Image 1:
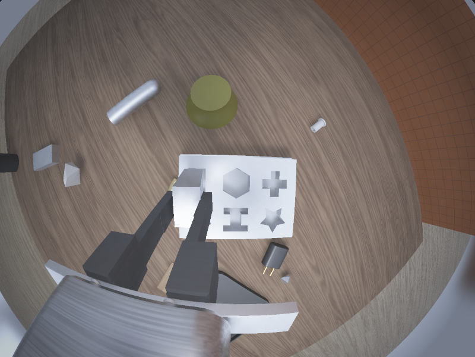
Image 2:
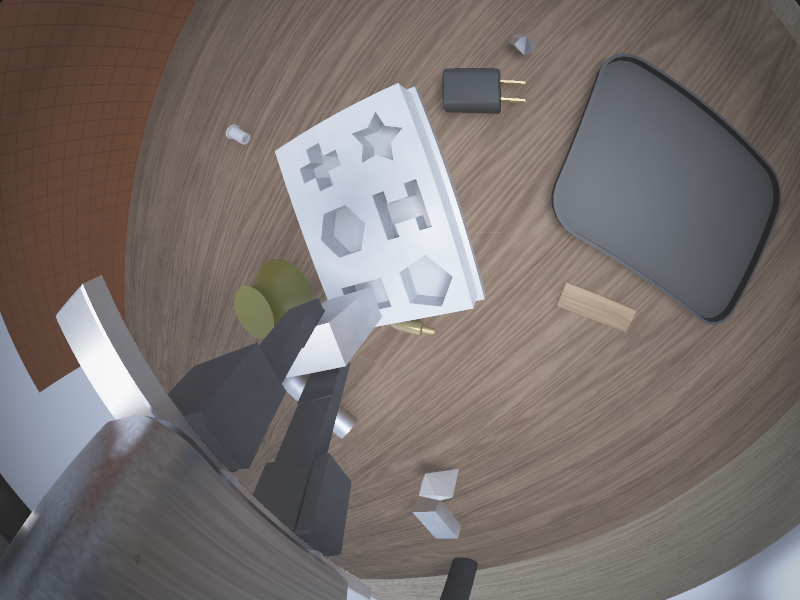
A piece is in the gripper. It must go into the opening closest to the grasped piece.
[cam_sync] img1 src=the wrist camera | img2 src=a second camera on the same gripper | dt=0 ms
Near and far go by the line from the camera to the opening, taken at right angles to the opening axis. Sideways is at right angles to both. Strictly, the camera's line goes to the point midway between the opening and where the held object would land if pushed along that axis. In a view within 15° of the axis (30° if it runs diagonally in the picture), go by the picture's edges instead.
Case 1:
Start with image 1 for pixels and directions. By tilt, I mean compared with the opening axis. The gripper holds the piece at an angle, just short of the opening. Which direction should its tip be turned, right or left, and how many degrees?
Right, 2.8 degrees
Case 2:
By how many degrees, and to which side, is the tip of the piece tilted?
2.8° to the left
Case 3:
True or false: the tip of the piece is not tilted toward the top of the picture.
False
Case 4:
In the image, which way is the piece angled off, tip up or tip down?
Tip up
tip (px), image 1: (193, 183)
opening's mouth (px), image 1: (196, 182)
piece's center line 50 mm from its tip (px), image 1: (189, 198)
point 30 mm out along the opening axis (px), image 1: (193, 183)
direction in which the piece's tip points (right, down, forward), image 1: [-0.14, -0.26, 0.96]
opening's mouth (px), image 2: (365, 297)
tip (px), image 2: (353, 308)
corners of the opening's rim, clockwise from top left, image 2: (341, 288), (381, 277), (391, 306), (351, 315)
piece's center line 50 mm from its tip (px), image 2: (324, 335)
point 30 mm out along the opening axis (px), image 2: (345, 313)
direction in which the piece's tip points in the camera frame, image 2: [0.17, -0.27, 0.95]
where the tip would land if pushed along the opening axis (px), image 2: (366, 298)
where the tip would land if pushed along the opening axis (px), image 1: (195, 182)
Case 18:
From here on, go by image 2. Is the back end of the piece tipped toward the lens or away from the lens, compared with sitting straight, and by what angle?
Toward the lens, 12.3°
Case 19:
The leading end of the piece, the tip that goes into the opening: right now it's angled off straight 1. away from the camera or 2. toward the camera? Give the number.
1
